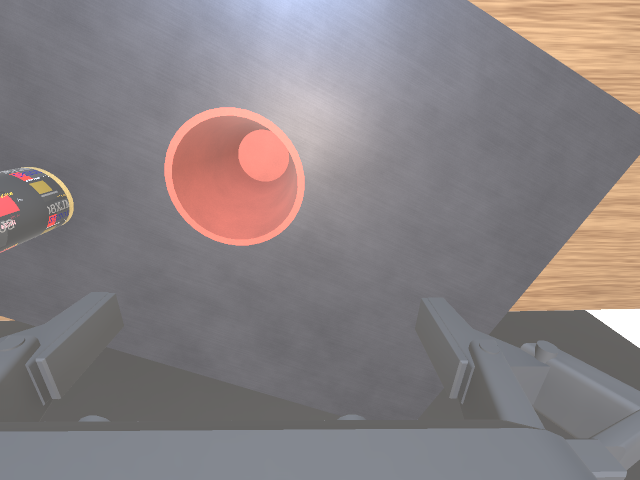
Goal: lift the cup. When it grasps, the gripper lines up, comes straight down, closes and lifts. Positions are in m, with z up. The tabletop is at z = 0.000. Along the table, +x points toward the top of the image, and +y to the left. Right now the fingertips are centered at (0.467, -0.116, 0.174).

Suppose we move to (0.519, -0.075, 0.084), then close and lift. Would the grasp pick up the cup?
No.
